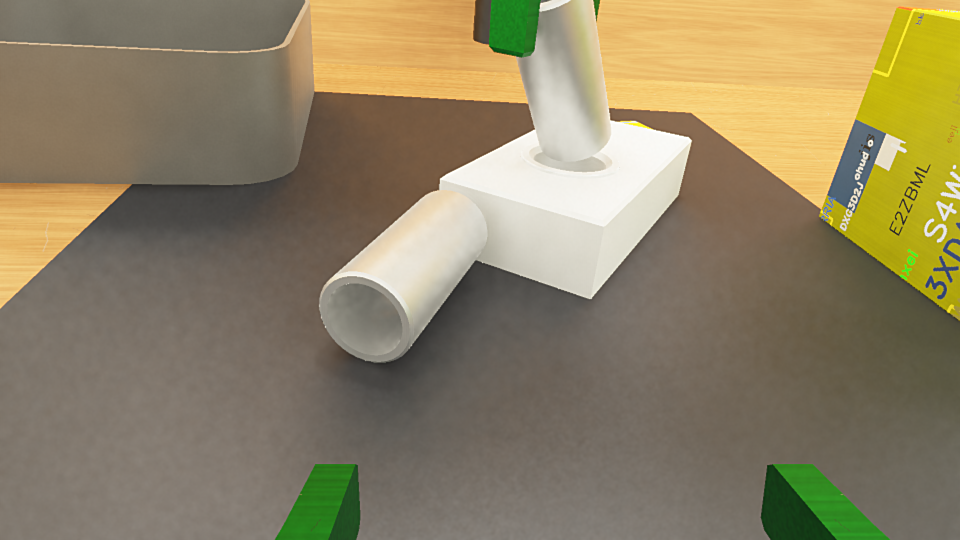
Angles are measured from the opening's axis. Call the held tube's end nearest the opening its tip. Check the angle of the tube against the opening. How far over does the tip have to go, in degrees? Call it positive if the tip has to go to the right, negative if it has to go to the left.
-15°

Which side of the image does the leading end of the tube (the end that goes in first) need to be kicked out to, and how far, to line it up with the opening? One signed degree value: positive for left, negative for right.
15°

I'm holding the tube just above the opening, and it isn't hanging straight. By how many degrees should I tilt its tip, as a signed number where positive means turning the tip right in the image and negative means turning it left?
-15°

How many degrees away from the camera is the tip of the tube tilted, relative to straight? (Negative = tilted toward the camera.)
27°

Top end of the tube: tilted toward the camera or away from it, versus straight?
Toward
